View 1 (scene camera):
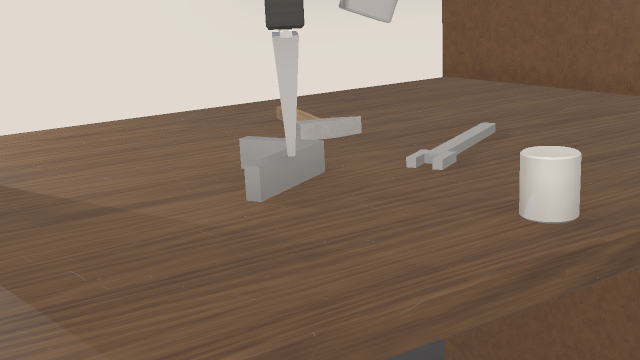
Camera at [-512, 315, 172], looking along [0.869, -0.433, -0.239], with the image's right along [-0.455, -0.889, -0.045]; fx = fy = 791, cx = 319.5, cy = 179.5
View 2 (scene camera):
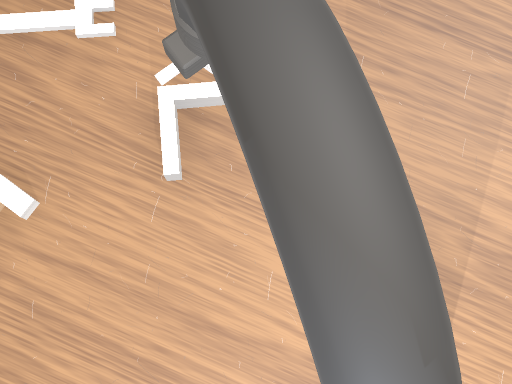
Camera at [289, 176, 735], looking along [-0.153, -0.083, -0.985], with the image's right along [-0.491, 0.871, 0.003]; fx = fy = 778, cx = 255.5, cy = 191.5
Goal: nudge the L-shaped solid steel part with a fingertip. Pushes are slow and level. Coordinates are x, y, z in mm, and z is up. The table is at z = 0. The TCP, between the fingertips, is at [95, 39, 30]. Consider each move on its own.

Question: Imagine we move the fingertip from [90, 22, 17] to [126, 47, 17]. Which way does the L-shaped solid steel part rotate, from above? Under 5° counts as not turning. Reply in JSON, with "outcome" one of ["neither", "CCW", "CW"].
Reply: {"outcome": "CW"}

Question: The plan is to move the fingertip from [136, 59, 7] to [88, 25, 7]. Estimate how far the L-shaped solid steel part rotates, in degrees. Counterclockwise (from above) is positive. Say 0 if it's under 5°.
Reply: 32

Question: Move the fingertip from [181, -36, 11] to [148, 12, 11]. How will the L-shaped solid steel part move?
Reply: It slides along with almost no turn.

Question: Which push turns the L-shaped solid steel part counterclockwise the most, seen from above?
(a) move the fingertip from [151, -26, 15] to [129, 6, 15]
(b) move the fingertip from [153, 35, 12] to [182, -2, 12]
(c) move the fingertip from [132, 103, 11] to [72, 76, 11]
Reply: (c)

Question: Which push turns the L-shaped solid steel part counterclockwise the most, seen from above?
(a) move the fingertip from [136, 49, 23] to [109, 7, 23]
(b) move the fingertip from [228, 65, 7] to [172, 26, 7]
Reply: (a)

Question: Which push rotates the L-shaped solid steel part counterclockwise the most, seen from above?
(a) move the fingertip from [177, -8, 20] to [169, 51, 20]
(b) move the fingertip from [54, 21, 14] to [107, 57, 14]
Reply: (a)
